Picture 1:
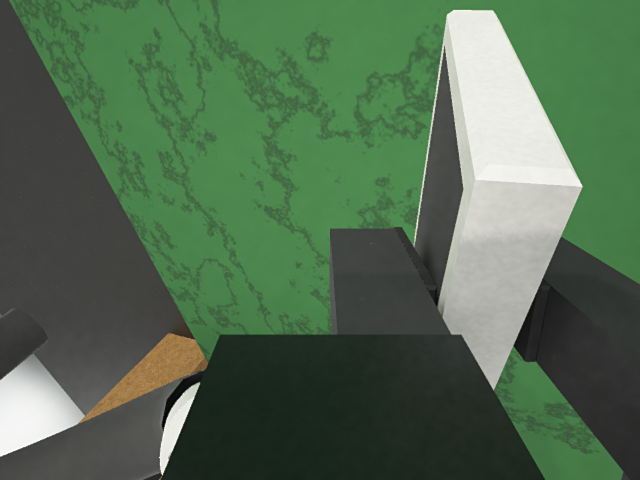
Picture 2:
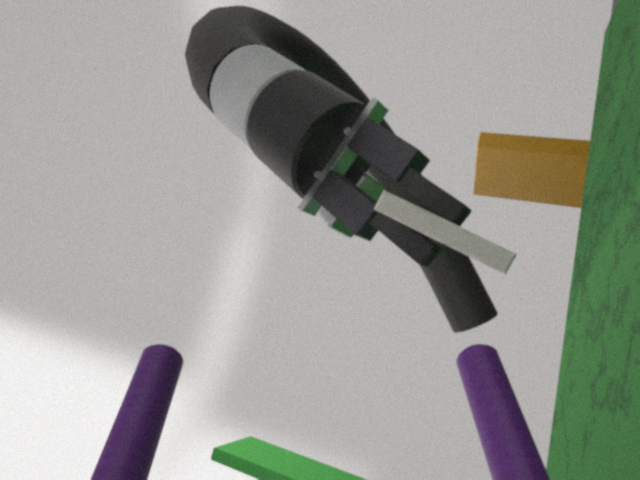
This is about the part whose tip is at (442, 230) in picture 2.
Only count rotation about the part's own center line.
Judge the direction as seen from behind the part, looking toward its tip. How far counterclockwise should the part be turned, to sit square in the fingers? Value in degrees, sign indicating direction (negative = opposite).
10

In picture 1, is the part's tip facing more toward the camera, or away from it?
Away

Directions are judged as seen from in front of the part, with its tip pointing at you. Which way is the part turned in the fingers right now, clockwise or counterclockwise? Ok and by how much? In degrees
10° counterclockwise
